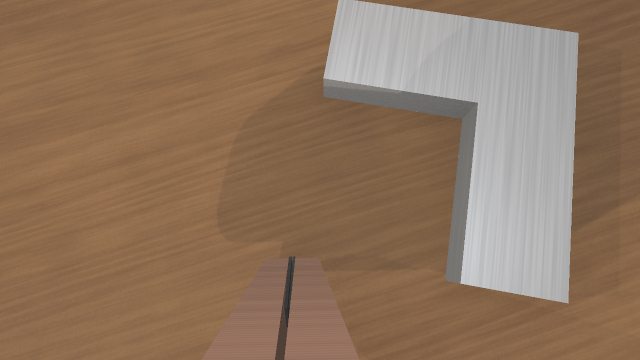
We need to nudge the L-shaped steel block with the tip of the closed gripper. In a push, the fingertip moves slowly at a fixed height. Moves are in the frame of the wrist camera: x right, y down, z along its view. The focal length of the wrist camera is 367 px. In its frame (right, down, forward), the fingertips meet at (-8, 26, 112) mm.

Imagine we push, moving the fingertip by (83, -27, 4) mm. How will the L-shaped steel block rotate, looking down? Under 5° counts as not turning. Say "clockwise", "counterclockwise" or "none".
counterclockwise

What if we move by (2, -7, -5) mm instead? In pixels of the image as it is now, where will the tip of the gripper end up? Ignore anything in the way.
(298, 245)
